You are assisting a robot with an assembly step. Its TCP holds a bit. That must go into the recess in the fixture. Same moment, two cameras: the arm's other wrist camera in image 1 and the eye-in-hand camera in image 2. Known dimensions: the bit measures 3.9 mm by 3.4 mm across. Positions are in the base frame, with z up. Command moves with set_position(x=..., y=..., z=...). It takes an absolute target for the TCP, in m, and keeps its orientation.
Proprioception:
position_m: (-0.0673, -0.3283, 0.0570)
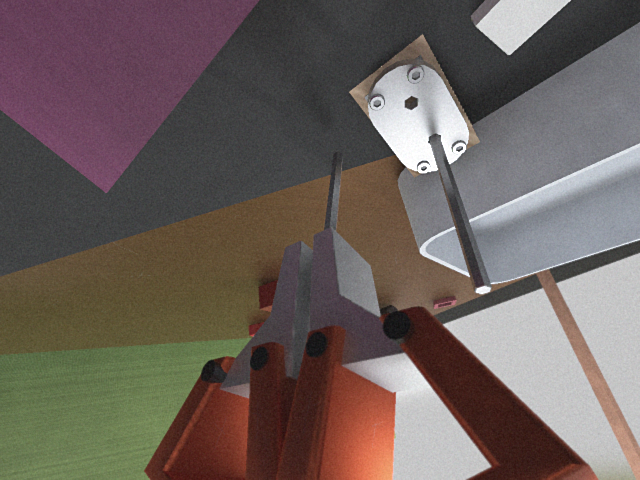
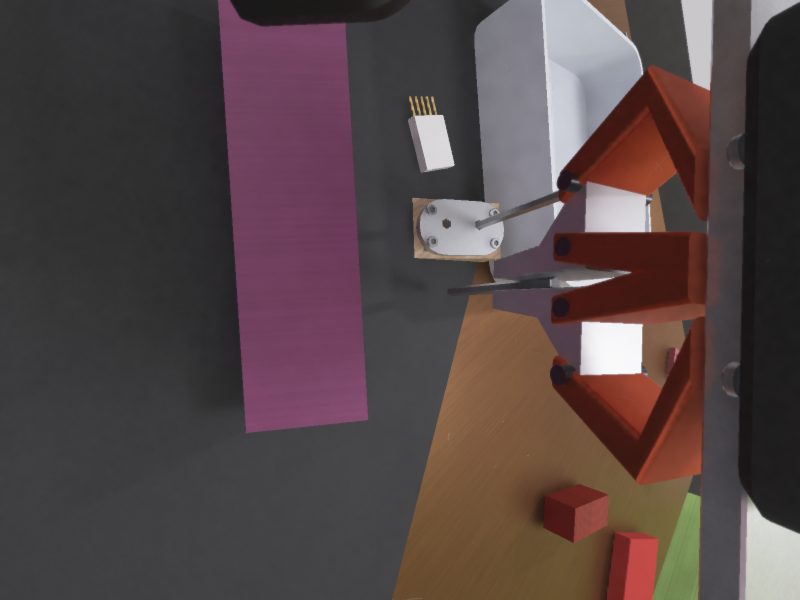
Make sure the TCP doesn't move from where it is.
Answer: set_position(x=-0.0673, y=-0.3283, z=0.0570)
